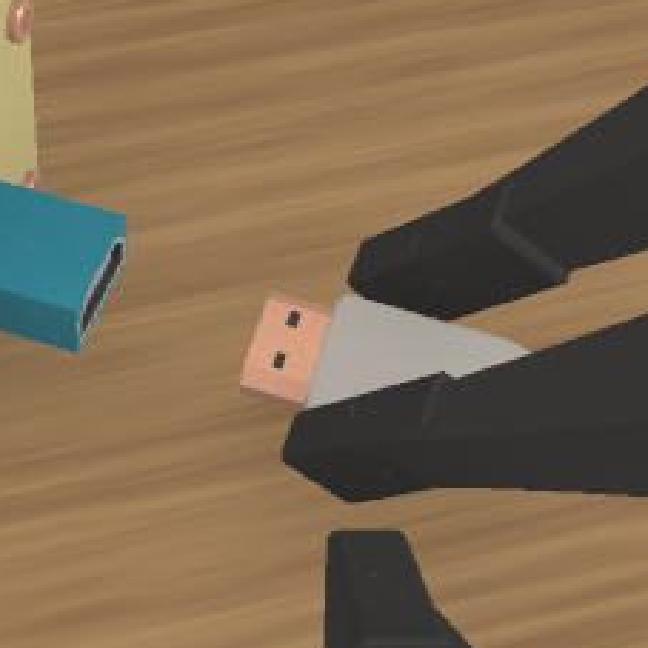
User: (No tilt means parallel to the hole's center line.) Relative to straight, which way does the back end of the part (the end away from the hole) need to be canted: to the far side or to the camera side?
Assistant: Camera side

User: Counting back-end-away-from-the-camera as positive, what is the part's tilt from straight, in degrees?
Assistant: 3 degrees

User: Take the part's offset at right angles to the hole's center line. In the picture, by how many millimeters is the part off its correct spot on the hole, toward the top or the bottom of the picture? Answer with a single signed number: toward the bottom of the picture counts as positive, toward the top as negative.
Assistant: +1.3 mm

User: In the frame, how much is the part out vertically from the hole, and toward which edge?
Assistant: 1.3 mm, toward the bottom edge

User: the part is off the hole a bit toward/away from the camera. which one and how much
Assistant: away, 2.6 mm

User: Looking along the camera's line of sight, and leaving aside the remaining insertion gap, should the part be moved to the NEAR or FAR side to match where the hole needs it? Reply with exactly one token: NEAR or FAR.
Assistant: NEAR

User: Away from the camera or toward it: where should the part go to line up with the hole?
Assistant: Toward it
